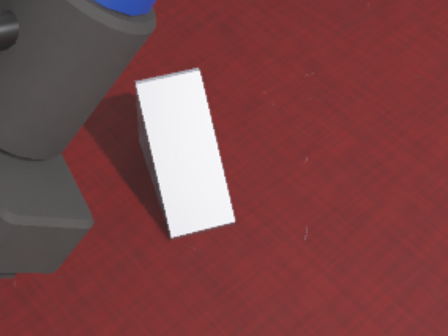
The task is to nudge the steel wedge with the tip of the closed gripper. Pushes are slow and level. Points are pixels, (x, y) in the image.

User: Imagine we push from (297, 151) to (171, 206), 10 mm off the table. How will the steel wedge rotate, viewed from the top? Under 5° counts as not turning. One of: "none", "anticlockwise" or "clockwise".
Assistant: clockwise
